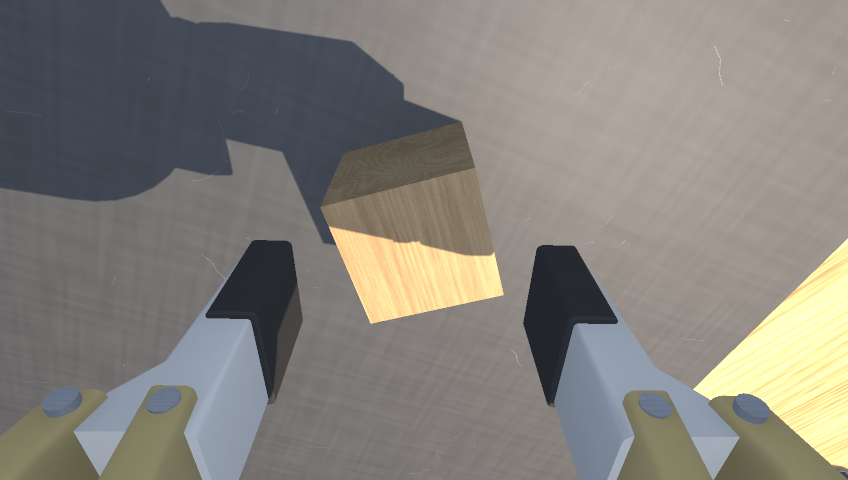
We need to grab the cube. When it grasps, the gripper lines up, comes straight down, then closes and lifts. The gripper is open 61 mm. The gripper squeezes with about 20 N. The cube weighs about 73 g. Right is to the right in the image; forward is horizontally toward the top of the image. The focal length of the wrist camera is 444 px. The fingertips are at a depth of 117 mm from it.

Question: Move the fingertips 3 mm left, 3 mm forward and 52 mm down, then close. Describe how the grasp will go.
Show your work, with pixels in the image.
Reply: Open fingertips: (323, 191) and (492, 195)
Their height above the table: 28 mm
Way in: clear.
The fingers overlap it by 22 mm from their tips.
Width at the pads: 55 mm
Once gripped, the pads press on it about 5° from head-on.
Weight: about 73 g
Center of mass: (417, 219), 14 mm horizontally from the middle of where it's gripped
The pads can hold that.
Answer: It's held firmly, and lifts cleanly.

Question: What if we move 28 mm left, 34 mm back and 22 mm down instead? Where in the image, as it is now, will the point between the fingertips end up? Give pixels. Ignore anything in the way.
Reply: (336, 327)

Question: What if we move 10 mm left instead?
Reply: (377, 285)

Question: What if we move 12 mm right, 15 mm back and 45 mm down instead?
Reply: (449, 245)

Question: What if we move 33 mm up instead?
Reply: (412, 381)

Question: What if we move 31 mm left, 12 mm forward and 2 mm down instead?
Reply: (290, 242)

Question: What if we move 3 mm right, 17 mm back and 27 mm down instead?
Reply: (423, 277)

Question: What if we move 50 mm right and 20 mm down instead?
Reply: (578, 245)
